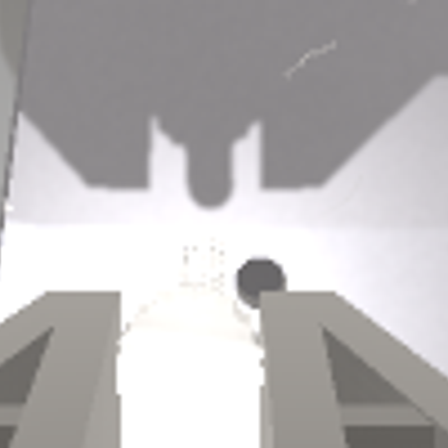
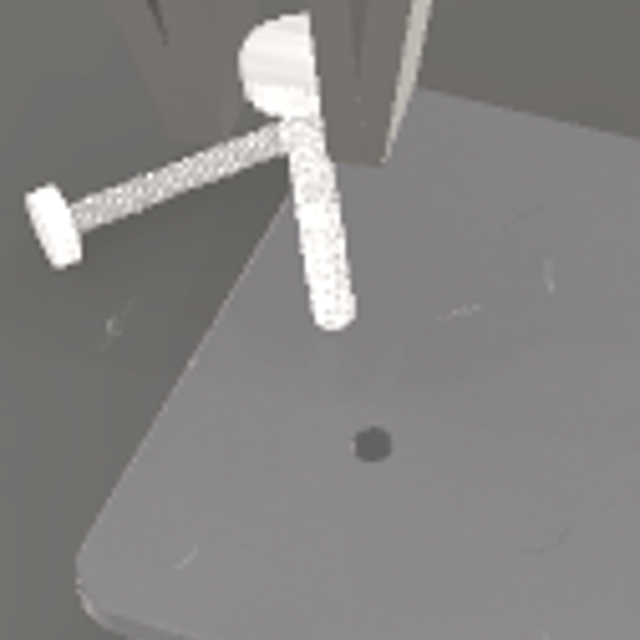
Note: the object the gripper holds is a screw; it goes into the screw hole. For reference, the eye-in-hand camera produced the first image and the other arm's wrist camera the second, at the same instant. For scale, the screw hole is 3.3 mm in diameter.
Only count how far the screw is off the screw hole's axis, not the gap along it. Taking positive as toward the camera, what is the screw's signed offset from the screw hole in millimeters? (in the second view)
-4.5 mm
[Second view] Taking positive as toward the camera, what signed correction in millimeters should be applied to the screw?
+4.5 mm
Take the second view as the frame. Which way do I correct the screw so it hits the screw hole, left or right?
right
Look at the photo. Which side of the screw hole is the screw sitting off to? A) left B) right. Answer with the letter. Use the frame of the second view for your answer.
A
